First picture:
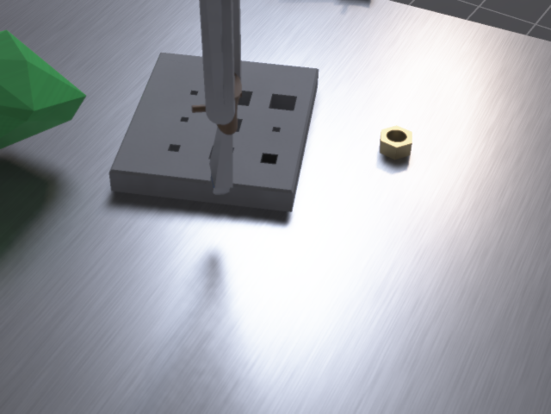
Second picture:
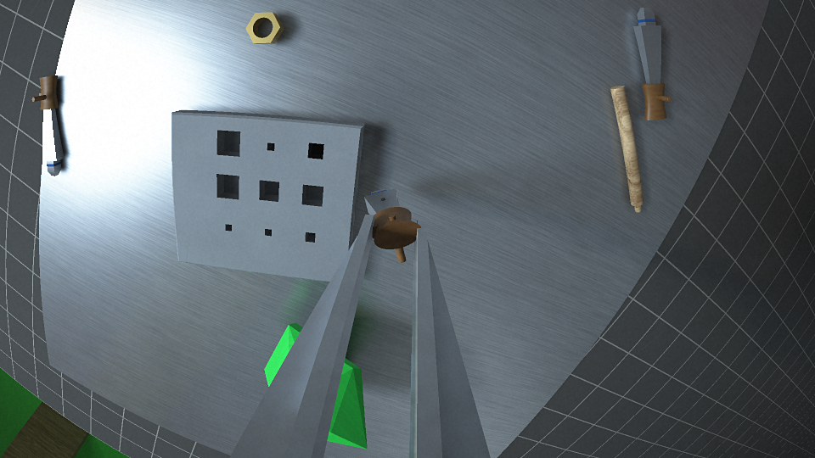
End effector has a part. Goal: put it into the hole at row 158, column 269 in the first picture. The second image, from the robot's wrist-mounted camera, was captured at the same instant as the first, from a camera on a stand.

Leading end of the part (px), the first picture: [219, 191]
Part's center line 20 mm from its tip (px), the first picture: [223, 153]
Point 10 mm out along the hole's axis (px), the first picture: [269, 138]
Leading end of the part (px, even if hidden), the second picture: [379, 195]
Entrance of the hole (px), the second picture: [315, 151]
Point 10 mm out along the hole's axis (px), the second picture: [311, 156]
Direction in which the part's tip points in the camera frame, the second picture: [-0.16, -0.28, 0.95]
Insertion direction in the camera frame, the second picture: [-0.04, -0.37, 0.93]
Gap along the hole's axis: 4.5 mm
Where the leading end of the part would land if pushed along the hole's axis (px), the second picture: [379, 192]
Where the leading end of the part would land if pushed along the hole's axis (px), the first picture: [219, 200]
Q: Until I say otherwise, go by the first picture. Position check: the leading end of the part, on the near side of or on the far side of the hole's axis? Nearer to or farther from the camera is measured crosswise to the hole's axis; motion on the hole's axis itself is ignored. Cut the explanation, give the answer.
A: Near side
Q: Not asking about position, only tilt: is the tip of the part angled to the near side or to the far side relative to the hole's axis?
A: Far side
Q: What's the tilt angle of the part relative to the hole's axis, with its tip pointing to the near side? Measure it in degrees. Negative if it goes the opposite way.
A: -7
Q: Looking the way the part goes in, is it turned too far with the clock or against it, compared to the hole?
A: Against it
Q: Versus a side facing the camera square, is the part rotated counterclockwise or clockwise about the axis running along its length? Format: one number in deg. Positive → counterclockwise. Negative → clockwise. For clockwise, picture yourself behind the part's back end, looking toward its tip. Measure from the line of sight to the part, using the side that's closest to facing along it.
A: +14
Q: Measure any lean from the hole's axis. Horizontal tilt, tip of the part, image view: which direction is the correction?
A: Right
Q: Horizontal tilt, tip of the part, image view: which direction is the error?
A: Left
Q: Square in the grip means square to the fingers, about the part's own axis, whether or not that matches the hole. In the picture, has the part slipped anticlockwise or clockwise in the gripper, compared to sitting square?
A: anticlockwise
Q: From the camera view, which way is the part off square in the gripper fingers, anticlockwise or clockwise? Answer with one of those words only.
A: anticlockwise
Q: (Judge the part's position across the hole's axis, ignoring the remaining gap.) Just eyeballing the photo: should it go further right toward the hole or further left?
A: It should go further right.
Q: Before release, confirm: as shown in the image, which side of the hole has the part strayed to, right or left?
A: Left
